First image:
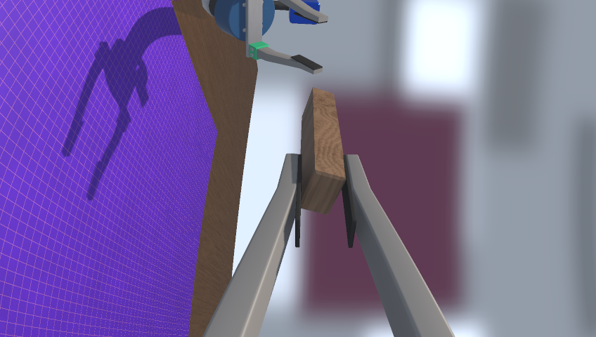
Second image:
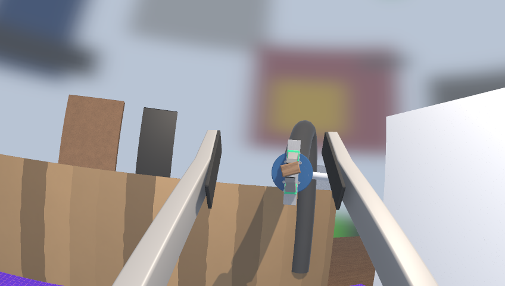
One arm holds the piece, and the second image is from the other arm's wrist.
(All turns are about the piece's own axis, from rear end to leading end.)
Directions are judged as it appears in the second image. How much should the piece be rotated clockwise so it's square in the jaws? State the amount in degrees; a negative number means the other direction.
18
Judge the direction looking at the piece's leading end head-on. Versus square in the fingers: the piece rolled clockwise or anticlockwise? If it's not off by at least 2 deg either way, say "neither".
anticlockwise
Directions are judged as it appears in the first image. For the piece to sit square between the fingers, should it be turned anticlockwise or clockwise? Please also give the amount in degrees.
anticlockwise, 18 deg
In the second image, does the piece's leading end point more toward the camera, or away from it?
toward
